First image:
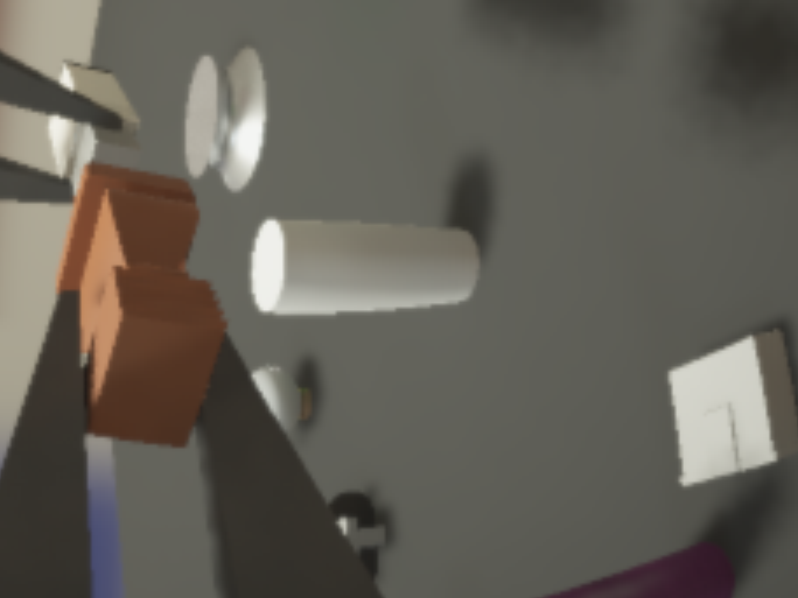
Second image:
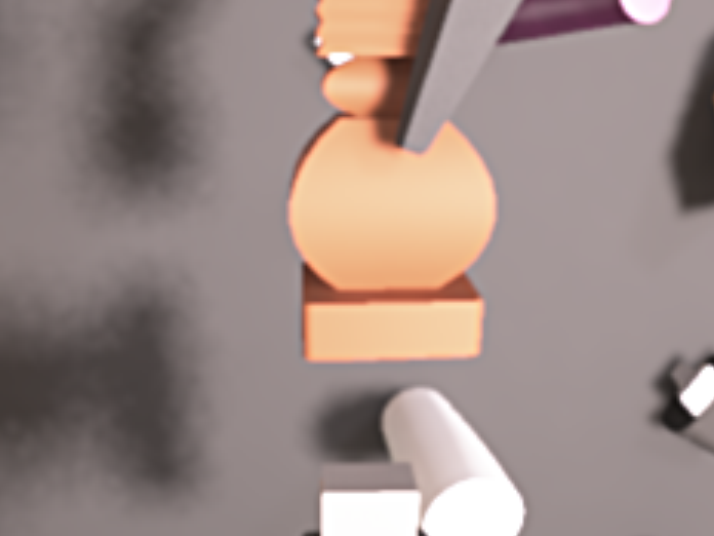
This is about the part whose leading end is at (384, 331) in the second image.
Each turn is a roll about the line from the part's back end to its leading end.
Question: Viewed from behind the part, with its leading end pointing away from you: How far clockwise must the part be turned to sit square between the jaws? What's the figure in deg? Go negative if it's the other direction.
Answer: -14
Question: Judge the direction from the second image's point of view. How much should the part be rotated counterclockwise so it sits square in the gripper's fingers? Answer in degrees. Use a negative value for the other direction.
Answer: 14
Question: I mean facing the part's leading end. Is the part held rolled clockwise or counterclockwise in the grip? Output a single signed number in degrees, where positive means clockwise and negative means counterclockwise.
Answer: -14
